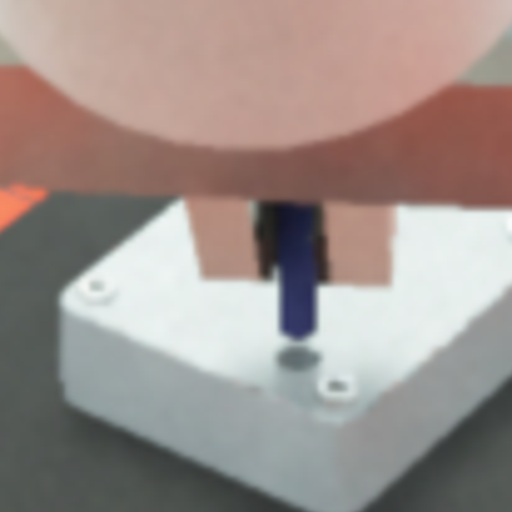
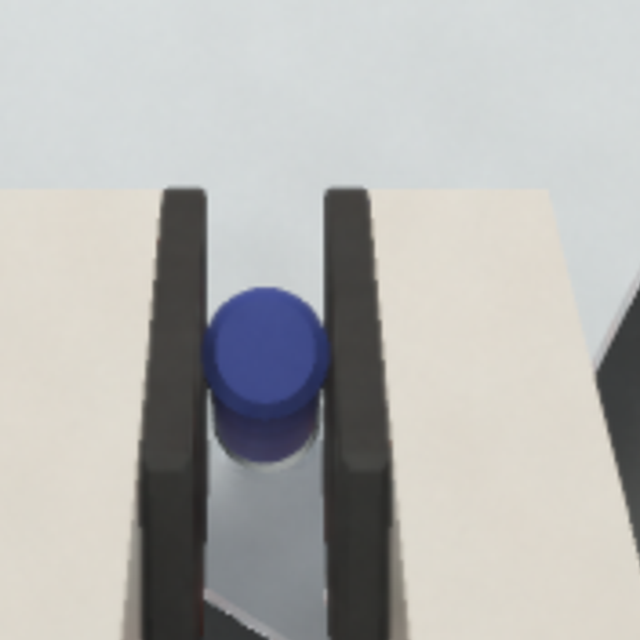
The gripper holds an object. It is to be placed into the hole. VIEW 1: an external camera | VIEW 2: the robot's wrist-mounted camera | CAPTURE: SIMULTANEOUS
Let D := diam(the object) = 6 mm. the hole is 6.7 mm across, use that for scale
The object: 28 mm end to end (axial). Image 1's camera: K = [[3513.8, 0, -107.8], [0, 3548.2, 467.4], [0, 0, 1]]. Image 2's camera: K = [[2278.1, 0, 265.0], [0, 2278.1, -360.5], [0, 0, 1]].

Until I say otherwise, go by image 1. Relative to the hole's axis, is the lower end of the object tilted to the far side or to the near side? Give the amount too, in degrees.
0°
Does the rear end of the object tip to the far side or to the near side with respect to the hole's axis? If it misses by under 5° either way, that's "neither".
neither
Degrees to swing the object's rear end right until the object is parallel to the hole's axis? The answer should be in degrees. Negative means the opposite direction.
0
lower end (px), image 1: (297, 332)
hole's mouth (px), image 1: (297, 355)
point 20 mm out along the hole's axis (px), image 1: (299, 246)
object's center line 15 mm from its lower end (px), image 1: (299, 249)
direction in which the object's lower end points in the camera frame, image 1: [0.06, 0.79, 0.61]
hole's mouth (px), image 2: (266, 412)
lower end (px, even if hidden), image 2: (265, 409)
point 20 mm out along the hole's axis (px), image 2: (266, 376)
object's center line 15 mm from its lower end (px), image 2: (265, 381)
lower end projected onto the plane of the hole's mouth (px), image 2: (265, 417)
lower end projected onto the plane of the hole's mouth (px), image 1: (297, 356)
